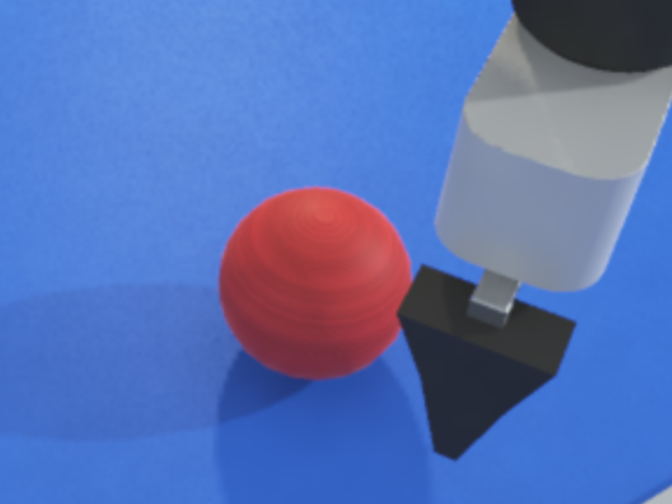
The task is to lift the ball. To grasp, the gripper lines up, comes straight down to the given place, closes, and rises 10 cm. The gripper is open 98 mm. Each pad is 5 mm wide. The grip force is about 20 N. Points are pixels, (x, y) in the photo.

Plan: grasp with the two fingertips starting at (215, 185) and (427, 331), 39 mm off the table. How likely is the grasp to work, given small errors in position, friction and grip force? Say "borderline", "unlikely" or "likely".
likely
